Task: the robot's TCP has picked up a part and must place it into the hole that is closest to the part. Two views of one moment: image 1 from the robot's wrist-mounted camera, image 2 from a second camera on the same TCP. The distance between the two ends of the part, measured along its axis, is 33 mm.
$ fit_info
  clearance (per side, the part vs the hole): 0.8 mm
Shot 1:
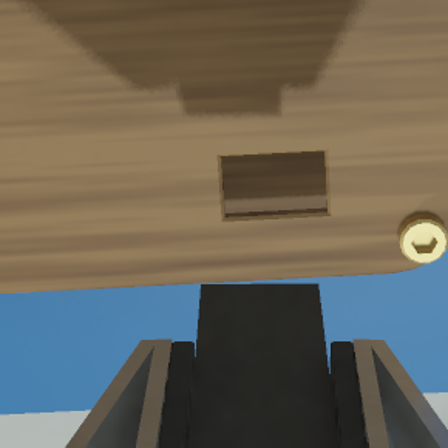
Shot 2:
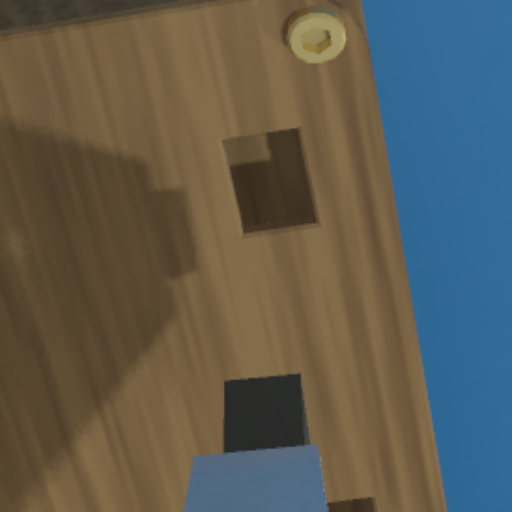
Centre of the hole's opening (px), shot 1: (274, 185)
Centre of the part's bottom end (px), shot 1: (259, 315)
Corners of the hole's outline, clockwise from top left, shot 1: (220, 157), (324, 151), (327, 213), (224, 218)
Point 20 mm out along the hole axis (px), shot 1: (276, 256)
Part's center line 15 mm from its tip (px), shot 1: (261, 400)
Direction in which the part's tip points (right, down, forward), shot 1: [-0.01, -0.25, 0.97]
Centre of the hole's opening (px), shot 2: (270, 184)
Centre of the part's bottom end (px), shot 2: (269, 425)
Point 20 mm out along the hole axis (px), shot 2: (275, 300)
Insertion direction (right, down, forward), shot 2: [0.00, -0.46, 0.89]
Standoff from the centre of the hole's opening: 35.2 mm
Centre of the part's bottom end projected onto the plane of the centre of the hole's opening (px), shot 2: (261, 197)
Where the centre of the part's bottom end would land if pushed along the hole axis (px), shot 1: (260, 177)
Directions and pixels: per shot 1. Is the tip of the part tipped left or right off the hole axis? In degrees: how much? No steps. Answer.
1 degree left
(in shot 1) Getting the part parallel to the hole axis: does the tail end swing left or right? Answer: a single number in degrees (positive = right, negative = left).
-1
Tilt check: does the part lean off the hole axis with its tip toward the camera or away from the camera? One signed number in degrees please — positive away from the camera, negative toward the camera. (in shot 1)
0
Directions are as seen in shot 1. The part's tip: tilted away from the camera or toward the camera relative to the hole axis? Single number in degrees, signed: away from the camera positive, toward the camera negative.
0
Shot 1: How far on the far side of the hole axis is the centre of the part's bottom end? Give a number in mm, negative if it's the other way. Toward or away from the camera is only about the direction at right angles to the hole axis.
-1.2
